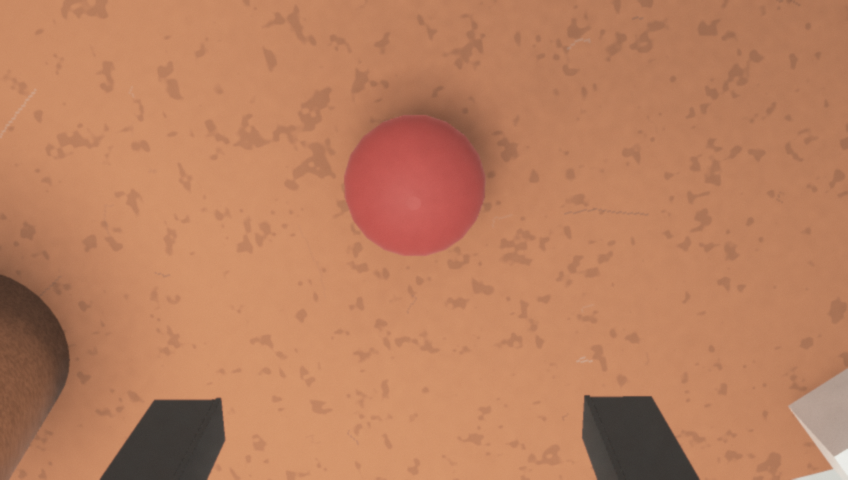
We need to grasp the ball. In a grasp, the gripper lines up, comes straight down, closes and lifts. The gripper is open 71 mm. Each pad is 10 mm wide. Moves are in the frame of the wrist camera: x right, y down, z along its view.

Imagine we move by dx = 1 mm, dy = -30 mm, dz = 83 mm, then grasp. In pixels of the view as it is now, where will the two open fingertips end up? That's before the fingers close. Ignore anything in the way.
[298, 257] and [529, 255]

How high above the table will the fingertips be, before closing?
27 mm

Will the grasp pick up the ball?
No.
